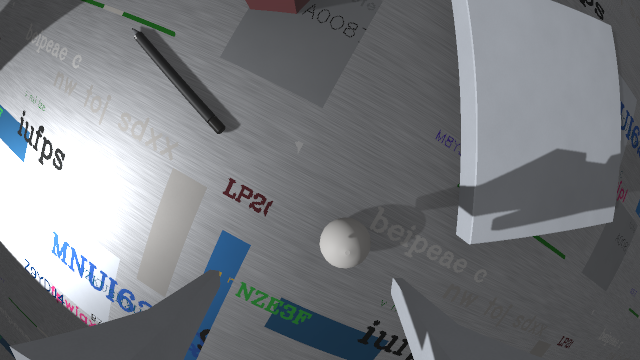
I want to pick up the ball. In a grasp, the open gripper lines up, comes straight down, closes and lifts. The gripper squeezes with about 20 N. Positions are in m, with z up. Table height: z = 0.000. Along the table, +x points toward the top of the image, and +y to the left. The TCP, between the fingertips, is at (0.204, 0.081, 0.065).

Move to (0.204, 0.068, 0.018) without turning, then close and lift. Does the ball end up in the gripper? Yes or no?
Yes

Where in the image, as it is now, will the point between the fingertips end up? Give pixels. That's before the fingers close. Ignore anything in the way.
(331, 246)

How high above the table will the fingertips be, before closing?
0.018 m

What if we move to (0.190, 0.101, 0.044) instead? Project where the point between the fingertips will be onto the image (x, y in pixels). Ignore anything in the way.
(269, 286)

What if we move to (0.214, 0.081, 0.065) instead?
(304, 263)
